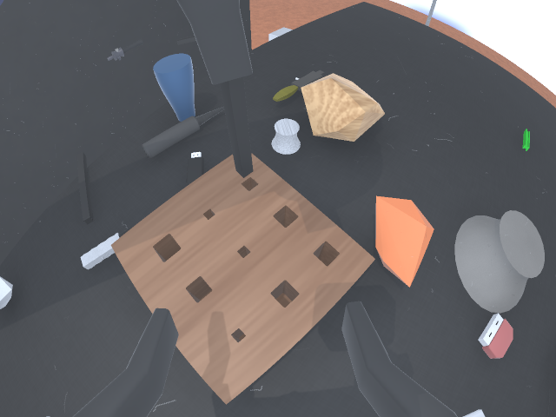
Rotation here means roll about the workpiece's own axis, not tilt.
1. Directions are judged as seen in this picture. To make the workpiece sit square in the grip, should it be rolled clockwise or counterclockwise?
clockwise

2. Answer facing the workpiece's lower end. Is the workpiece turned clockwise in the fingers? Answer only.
yes
